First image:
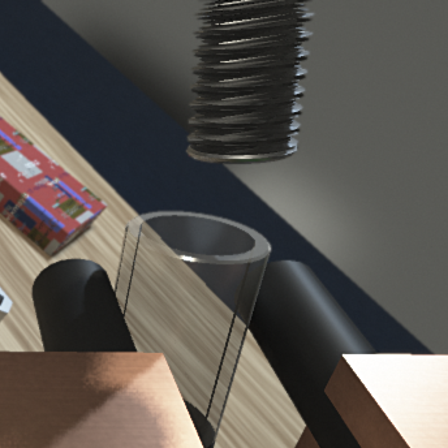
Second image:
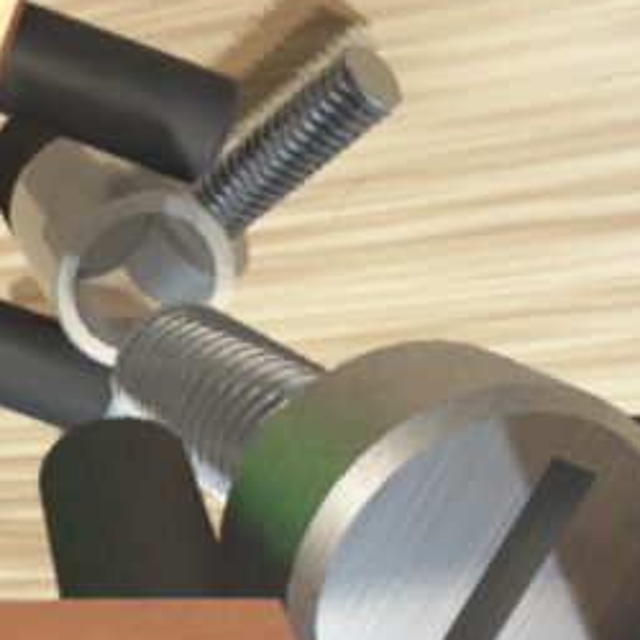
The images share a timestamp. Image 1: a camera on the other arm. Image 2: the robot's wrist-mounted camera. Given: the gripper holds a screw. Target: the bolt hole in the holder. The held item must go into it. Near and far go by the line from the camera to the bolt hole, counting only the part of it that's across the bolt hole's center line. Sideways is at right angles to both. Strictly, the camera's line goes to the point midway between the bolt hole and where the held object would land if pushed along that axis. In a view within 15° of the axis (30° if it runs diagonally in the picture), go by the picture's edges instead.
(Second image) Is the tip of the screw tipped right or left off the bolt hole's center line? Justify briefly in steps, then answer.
Tip at (176,368)
50 mm back along its center line: (402,527)
If it were straight, that would be at (331,586)
The difference has a component of 62.6 px right
At about 12.16 px/mm, that's 62.6 / 12.16 = 5.1 mm
Its rear end leans asin(5.1 / 50) = 6° that way, so its tip points left
Answer: Left

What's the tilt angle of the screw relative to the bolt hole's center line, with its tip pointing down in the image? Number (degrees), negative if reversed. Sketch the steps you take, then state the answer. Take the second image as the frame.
Tip at (176,368)
50 mm back along its center line: (402,527)
If it were straight, that would be at (331,586)
The difference has a component of 55.0 px up in the image
At about 11.08 px/mm, that's 55.0 / 11.08 = 5.0 mm
Its rear end leans asin(5.0 / 50) = 6° that way, so its tip points down in the image
Answer: 6

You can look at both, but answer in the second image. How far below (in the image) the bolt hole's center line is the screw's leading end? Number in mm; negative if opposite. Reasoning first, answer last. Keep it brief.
Tip at (176,368), bolt hole at (144,284)
Gap along the axis ≈ 12.3 mm
Pushed straight in, it lands at (151,332)
Its miss has a component of 48.7 px down in the image
Scale that way ≈ 8.07 px/mm
Offset = 48.7 / 8.07 = 6.0 mm
Answer: 6.0
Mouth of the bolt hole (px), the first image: (196,234)
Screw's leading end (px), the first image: (240,152)
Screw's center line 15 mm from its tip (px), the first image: (249,50)
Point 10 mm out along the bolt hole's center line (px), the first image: (210,172)
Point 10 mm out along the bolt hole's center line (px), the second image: (165,311)
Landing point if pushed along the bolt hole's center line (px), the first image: (221,227)

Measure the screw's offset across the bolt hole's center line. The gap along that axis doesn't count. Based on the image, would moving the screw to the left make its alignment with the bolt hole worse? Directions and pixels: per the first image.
No

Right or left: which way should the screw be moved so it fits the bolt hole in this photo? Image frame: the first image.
left
